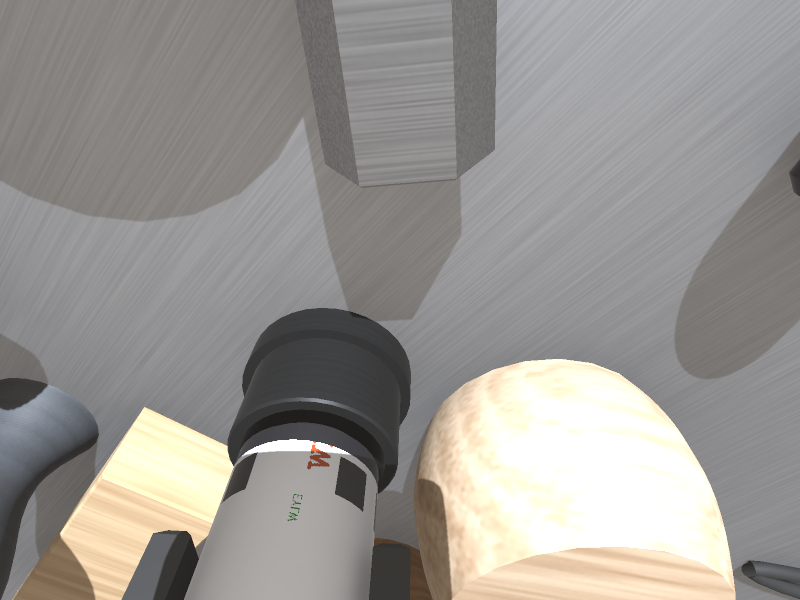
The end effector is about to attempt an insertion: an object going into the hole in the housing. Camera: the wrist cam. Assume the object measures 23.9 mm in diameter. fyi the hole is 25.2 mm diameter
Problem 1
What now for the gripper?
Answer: It's lined up and straight, so slide it straight in.

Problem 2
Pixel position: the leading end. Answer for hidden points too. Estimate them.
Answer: x=310, y=461

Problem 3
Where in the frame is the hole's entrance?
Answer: x=312, y=460

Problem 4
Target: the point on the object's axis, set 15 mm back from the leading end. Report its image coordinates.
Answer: x=292, y=547

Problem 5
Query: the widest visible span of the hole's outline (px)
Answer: 146

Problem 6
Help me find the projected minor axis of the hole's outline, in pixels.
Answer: 92

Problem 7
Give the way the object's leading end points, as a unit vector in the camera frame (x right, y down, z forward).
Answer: [0.03, -0.56, 0.83]

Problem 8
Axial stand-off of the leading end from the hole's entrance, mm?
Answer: 0.2 mm

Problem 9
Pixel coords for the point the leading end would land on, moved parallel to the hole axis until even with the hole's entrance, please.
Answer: x=310, y=461
